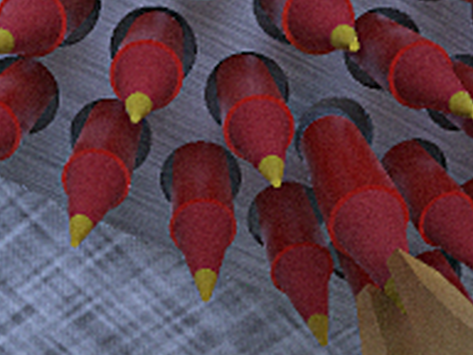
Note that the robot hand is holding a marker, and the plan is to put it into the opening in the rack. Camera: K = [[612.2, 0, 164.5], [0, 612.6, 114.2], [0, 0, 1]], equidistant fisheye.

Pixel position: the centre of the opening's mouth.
[334, 136]
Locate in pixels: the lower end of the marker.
[325, 134]
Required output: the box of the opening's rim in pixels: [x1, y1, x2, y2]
[294, 96, 373, 174]
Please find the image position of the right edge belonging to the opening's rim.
[373, 136]
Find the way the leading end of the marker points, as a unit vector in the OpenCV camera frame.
[0.07, -0.30, 0.95]
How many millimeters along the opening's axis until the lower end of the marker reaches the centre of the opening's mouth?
7.6 mm
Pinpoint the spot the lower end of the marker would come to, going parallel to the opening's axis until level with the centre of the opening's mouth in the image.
[320, 126]
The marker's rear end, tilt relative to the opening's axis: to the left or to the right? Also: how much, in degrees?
Left, 2°
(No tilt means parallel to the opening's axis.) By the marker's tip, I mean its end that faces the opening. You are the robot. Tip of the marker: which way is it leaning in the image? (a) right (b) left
a
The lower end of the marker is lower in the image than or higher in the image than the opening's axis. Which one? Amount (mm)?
Higher, 3.2 mm
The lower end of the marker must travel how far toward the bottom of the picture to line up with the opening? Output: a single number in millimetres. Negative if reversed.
+3.2
